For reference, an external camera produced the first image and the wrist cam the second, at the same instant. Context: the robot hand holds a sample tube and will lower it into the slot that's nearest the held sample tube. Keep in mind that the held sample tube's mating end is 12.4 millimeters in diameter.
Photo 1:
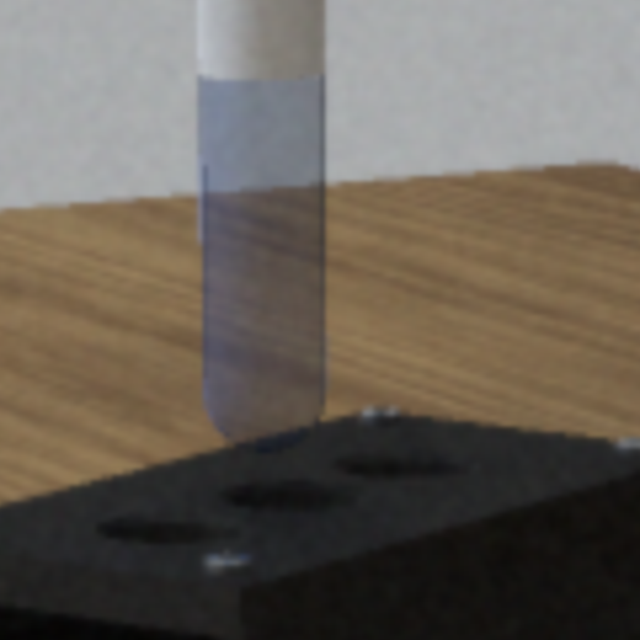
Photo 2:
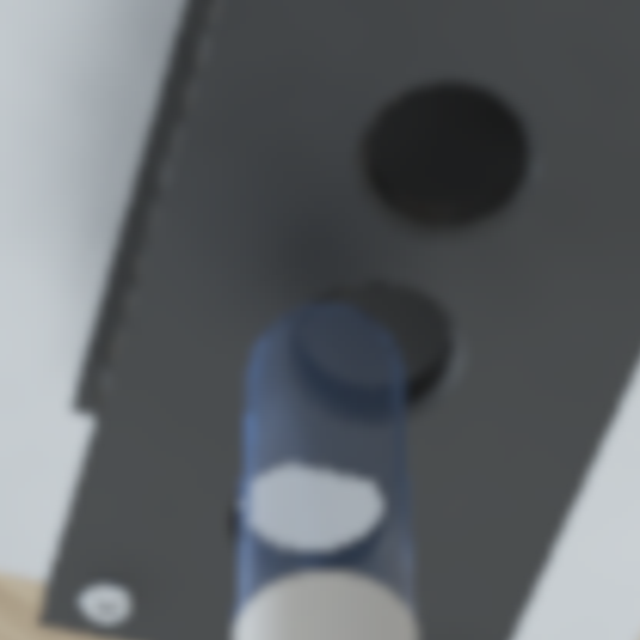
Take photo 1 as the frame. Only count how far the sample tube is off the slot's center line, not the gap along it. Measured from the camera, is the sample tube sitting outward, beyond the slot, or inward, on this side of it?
Outward

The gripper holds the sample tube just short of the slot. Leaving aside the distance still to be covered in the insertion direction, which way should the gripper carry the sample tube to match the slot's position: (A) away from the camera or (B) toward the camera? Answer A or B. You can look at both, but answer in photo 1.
B

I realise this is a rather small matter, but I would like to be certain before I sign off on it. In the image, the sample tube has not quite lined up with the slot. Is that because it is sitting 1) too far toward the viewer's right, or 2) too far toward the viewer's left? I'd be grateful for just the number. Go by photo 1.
2

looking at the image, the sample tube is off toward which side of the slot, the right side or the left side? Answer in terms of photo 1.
the left side
